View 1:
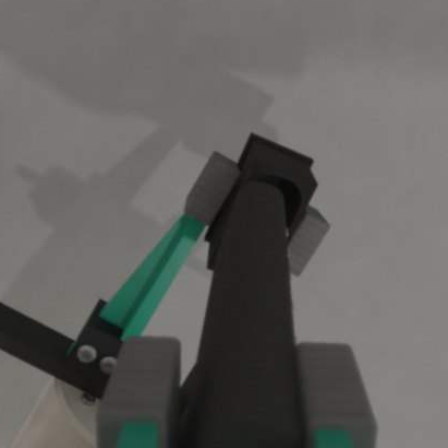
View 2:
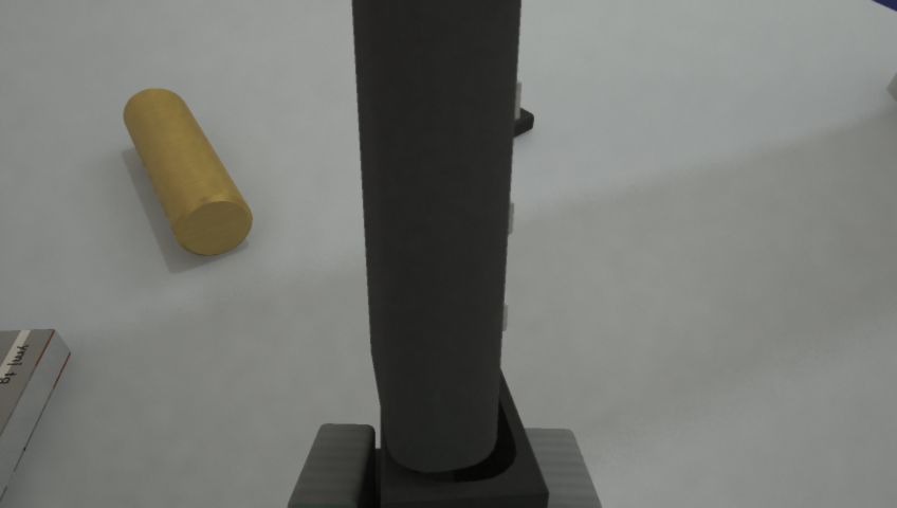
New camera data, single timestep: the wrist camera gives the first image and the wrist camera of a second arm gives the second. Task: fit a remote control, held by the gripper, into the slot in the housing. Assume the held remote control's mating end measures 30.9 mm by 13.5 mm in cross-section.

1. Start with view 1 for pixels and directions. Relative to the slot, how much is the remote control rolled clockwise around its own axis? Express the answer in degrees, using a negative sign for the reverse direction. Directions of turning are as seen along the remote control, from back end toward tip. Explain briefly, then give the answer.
Across its tip, its midline runs from [230, 224] to [268, 236]
Matched to the slot, that would run from [230, 223] to [267, 238]
So it's rolled about 6° counterclockwise
Answer: -6
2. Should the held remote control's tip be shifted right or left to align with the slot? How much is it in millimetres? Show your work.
Tip at [249, 230], slot at [261, 228]
Gap along the axis ≈ 2.3 mm
Pushed straight in, it lands at [249, 228]
Its miss has a component of 12.1 px left
Scale that way ≈ 3.44 px/mm
Offset = 12.1 / 3.44 = 3.5 mm
Answer: right, 3.5 mm
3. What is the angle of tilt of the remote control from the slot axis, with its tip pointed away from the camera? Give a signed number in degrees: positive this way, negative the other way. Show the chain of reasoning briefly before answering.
Tip at [249, 230]
50 mm back along its center line: [241, 328]
If it were straight, that would be at [255, 319]
The difference has a component of 7.8 px farther from the camera
At about 4.37 px/mm, that's 7.8 / 4.37 = 1.8 mm
Its back end leans asin(1.8 / 50) = 2° that way, so its tip points closer to the camera
Answer: -2
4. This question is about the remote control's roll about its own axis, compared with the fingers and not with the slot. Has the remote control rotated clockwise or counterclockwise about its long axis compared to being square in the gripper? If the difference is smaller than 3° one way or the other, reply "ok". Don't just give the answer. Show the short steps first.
Across its tip, its midline runs from [230, 224] to [268, 236]
Square in the fingers, that would run from [229, 229] to [269, 231]
So it's rolled about 16° clockwise
Answer: clockwise
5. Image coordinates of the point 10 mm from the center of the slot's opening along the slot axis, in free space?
[262, 241]
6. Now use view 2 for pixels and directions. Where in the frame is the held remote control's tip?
[426, 392]
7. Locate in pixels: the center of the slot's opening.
[448, 399]
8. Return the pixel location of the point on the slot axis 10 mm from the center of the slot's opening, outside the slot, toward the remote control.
[450, 338]
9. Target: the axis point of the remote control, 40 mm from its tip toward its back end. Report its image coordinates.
[424, 97]
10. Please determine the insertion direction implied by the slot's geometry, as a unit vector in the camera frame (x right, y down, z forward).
[-0.04, 0.94, 0.35]
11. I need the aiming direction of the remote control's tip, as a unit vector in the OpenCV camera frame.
[-0.01, 0.91, 0.41]
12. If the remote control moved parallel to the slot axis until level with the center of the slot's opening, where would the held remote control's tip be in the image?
[426, 406]
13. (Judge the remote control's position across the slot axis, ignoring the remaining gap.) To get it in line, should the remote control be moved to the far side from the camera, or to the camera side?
To the far side from the camera, 1.8 mm.
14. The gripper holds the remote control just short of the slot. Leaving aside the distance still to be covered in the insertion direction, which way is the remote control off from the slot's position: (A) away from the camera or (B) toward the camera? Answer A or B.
B
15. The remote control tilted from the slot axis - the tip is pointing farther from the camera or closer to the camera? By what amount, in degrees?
farther, 4°
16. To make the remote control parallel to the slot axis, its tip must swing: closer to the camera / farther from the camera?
closer
